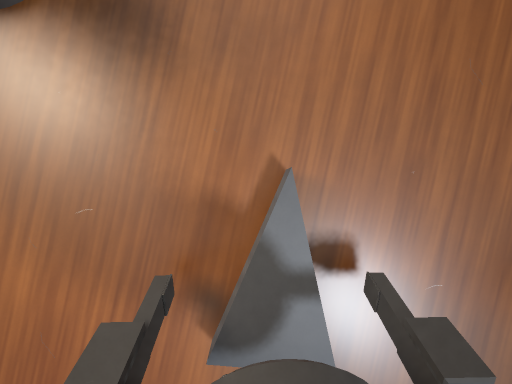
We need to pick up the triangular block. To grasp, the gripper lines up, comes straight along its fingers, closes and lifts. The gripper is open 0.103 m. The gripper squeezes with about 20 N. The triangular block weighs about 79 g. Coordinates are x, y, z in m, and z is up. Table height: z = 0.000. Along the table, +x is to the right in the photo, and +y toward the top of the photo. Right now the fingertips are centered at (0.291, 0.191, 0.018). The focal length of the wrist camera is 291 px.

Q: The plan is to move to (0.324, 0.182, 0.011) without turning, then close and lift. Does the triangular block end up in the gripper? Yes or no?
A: No

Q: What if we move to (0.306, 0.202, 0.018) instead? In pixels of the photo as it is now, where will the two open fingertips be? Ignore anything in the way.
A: (202, 263) and (393, 261)
